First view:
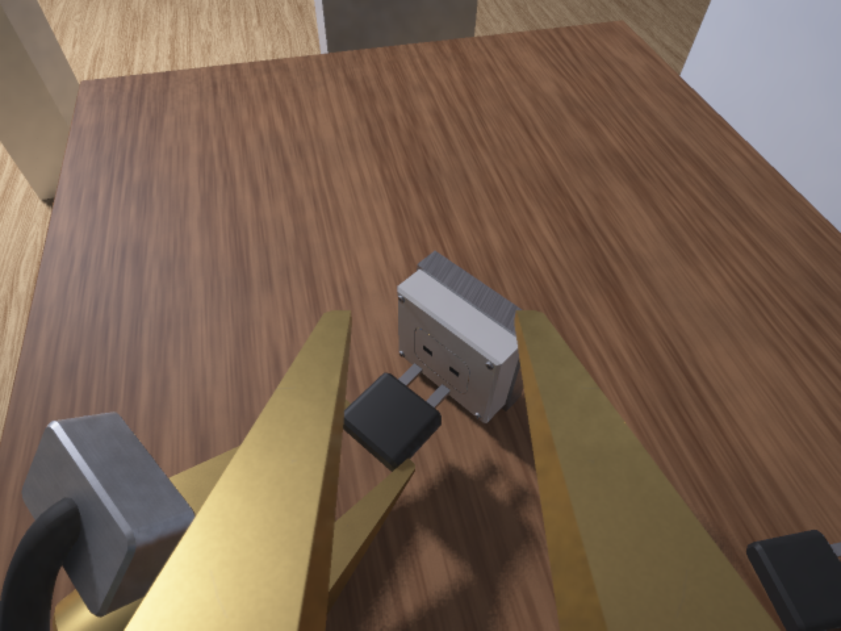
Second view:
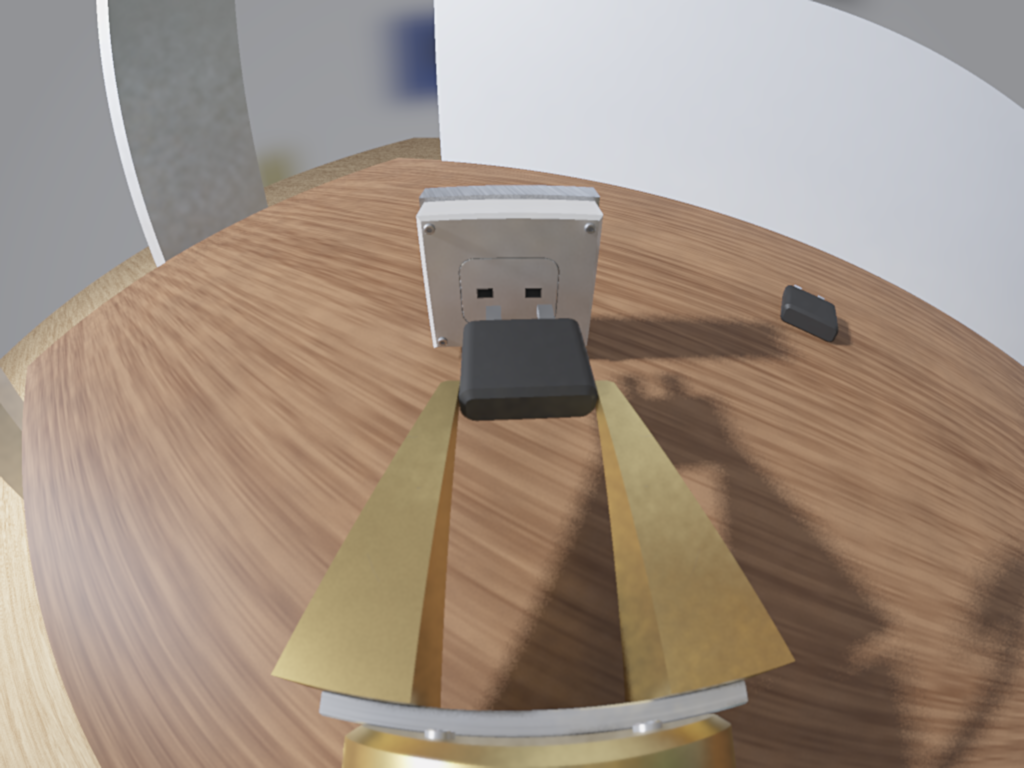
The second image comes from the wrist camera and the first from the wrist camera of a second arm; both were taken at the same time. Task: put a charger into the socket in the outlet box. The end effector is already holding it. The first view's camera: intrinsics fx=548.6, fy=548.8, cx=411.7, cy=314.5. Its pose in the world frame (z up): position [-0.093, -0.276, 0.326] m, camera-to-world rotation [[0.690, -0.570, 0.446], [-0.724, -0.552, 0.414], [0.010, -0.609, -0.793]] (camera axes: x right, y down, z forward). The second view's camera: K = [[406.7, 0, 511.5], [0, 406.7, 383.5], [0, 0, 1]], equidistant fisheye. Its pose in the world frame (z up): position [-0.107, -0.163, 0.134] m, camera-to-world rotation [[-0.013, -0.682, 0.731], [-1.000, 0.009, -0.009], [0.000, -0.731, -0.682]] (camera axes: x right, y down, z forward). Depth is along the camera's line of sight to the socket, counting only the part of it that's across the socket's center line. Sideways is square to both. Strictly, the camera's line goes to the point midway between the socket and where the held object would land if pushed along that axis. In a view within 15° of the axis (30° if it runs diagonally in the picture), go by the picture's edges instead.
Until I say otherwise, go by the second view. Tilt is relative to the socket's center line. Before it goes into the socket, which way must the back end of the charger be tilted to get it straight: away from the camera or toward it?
The back end must be tilted 2° toward the camera.
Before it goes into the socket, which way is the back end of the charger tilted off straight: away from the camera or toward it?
The back end is tilted 2° away from the camera.
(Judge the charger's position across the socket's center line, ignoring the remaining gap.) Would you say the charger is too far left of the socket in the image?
No
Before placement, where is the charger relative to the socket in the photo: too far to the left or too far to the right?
It's too far to the right.
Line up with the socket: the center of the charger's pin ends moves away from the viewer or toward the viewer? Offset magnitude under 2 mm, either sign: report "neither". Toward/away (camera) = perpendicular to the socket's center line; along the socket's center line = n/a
neither
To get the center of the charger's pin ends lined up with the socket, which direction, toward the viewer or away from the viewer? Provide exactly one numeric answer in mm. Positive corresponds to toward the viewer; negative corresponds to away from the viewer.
0.7
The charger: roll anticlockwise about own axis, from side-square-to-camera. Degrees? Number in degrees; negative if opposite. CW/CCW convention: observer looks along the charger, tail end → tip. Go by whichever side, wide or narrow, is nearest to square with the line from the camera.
-6
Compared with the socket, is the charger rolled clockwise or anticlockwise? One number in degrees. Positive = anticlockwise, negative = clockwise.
0
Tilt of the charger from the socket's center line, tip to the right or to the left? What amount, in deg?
2 degrees left
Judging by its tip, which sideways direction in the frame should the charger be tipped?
Right
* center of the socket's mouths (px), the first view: (440, 361)
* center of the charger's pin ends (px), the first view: (432, 377)
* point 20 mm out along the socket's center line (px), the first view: (418, 381)
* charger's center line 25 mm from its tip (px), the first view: (404, 405)
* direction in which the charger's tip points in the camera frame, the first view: [0.66, -0.61, 0.44]
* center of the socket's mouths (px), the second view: (509, 293)
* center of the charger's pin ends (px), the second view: (518, 308)
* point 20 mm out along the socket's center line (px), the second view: (509, 317)
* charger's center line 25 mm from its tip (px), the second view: (522, 344)
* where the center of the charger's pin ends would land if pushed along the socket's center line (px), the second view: (518, 294)
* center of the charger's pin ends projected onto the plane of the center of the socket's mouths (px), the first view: (445, 365)
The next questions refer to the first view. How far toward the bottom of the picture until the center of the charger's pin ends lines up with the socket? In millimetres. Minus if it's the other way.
-4.1
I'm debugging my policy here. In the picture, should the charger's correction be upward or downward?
Upward
